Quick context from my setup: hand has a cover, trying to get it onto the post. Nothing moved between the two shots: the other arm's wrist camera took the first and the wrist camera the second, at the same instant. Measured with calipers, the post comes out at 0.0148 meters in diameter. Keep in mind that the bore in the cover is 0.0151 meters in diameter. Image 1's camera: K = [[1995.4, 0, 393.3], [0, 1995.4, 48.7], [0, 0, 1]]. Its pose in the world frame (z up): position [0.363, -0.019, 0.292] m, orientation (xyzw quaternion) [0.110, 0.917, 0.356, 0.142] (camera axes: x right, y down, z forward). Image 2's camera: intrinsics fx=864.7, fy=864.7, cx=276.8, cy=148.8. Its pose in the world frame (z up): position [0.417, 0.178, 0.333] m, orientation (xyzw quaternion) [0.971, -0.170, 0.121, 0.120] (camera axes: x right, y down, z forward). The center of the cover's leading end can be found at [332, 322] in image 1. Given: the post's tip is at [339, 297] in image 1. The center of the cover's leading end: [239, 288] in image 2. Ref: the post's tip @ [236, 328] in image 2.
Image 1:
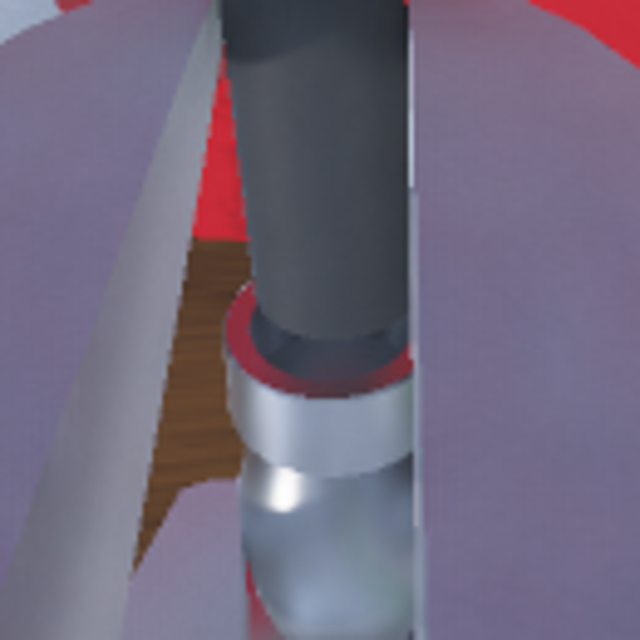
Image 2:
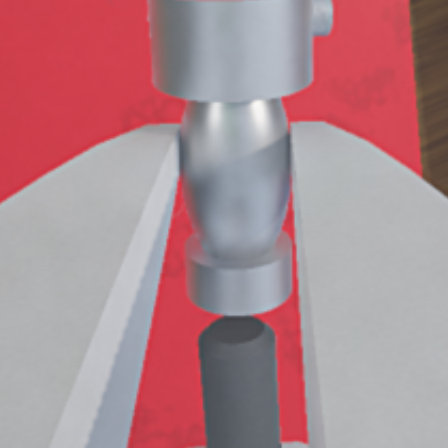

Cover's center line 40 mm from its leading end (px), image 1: [347, 609]
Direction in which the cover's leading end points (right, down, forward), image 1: [-0.02, -0.82, -0.58]
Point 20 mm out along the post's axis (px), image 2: [229, 231]
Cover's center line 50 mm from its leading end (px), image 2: [231, 29]
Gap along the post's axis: 6.4 mm
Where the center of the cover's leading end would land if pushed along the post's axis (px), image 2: [241, 318]
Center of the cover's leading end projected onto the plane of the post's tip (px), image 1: [327, 271]
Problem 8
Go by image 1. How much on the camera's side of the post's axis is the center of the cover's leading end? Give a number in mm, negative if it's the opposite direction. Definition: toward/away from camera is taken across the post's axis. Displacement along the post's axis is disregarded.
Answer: -3.6
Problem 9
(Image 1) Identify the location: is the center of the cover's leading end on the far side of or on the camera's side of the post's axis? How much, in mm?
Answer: Far side, 3.6 mm
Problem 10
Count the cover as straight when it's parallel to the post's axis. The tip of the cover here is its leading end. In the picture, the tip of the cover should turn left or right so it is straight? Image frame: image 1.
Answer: left
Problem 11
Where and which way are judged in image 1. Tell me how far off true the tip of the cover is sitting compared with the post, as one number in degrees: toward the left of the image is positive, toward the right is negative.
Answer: -2°
